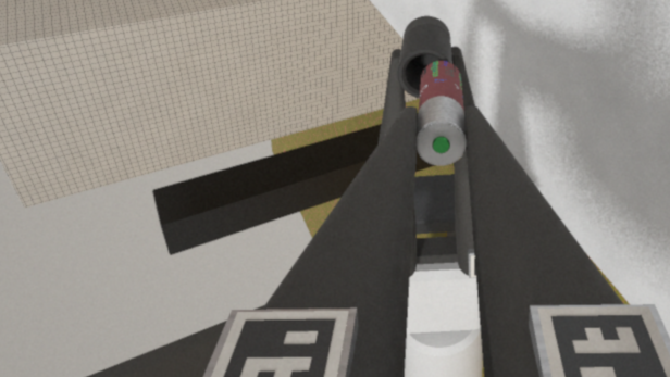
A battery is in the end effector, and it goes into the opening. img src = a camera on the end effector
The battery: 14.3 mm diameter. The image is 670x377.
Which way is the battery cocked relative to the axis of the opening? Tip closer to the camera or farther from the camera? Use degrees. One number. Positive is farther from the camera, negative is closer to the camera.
3
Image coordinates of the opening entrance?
(425, 74)
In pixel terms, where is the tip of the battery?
(441, 79)
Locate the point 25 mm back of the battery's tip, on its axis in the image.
(441, 107)
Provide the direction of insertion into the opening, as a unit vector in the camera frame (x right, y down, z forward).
[-0.01, -0.41, 0.91]
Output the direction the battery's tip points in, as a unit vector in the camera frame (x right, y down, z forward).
[0.00, -0.37, 0.93]
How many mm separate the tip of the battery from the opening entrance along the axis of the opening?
4.1 mm
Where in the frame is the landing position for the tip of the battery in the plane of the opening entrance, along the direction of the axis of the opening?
(441, 74)
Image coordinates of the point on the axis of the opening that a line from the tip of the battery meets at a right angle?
(425, 79)
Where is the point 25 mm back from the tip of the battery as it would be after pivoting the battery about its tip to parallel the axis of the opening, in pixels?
(441, 110)
